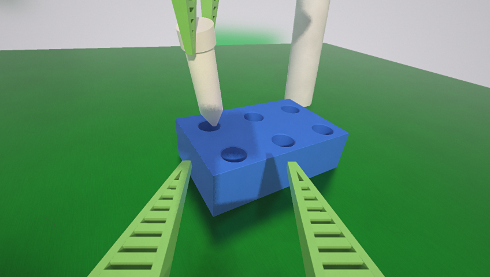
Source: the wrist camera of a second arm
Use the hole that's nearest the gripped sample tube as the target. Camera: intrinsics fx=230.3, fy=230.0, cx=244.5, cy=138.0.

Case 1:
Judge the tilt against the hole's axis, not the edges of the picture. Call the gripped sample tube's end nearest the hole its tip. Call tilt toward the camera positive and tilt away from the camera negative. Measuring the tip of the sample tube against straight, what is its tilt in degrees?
-16°
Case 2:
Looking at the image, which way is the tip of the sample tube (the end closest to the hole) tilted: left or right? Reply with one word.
right
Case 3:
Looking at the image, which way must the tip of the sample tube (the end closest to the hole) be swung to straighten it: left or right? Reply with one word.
left
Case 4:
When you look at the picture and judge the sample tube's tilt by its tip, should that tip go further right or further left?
The tip should go further left.
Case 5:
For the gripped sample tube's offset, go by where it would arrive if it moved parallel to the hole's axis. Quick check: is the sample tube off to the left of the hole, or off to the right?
It's off to the right.
